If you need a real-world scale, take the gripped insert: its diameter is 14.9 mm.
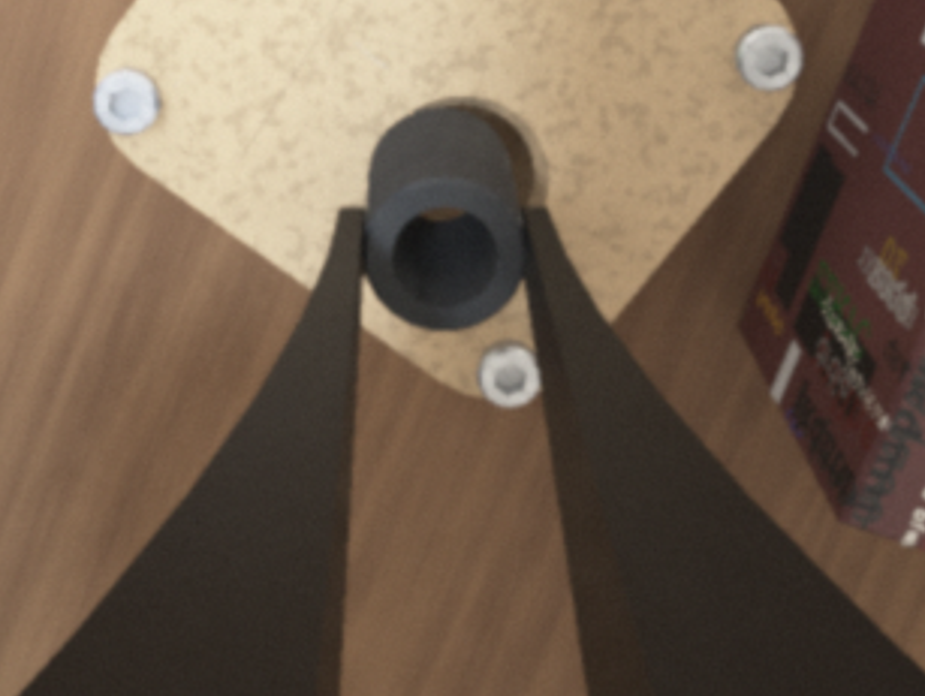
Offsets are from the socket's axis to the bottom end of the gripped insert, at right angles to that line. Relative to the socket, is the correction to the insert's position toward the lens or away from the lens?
Away from the lens

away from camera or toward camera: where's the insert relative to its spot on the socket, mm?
toward camera, 1.2 mm

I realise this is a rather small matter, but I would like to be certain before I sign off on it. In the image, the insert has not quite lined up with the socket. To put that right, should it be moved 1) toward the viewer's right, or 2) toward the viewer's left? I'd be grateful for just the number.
1
